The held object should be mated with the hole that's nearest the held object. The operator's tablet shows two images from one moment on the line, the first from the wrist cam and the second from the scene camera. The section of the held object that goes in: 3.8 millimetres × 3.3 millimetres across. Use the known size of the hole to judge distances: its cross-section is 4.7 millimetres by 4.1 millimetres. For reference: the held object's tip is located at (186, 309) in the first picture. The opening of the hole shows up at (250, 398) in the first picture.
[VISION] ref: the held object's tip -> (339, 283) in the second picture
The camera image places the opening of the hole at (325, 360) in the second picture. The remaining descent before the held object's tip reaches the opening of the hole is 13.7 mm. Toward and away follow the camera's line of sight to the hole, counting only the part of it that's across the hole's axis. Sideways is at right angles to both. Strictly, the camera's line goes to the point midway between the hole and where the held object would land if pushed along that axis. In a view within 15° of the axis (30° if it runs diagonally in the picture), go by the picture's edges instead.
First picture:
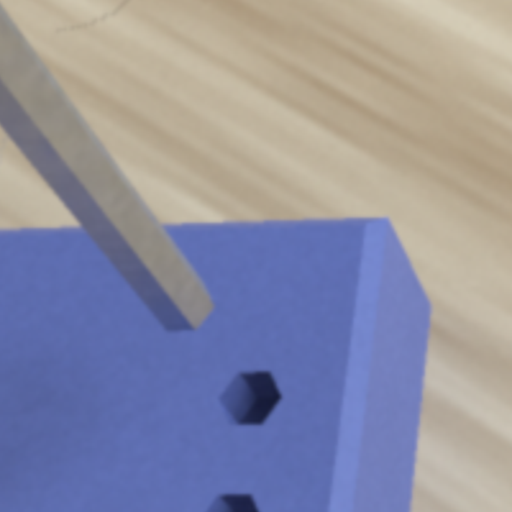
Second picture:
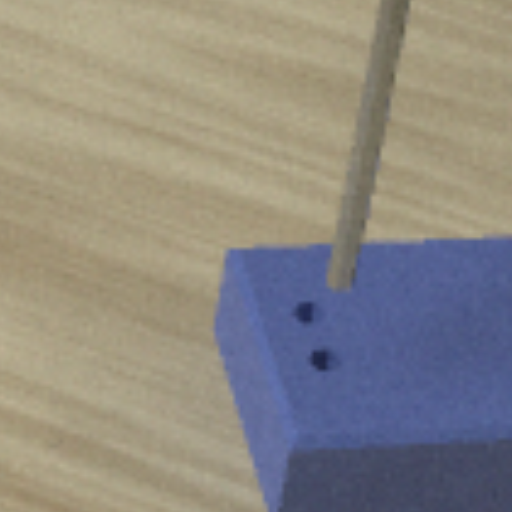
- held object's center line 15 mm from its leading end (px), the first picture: (95, 189)
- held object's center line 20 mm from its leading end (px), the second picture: (363, 164)
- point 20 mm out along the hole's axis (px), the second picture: (348, 245)
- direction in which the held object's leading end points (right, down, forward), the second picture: [-0.08, 0.74, 0.66]
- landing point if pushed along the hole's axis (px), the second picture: (324, 361)
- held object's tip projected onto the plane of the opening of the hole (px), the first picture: (253, 395)
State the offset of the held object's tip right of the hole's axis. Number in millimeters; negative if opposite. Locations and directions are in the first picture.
0.3
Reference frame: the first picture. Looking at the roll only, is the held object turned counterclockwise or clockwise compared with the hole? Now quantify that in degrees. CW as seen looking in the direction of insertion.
0 deg
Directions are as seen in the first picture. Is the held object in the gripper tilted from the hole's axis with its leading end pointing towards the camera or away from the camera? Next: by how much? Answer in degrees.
0 deg
